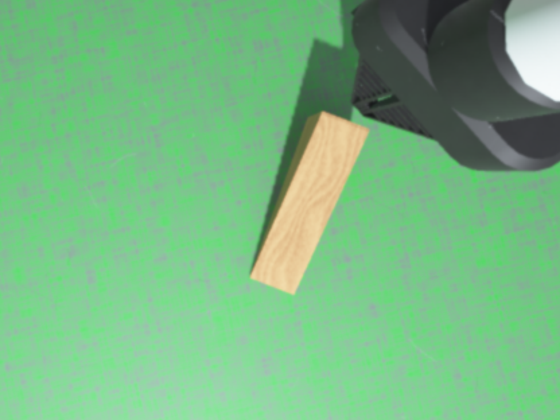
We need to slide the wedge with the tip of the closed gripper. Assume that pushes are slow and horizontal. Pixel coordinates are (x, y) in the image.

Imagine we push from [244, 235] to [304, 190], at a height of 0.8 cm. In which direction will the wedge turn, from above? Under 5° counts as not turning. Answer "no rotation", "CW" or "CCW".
CCW
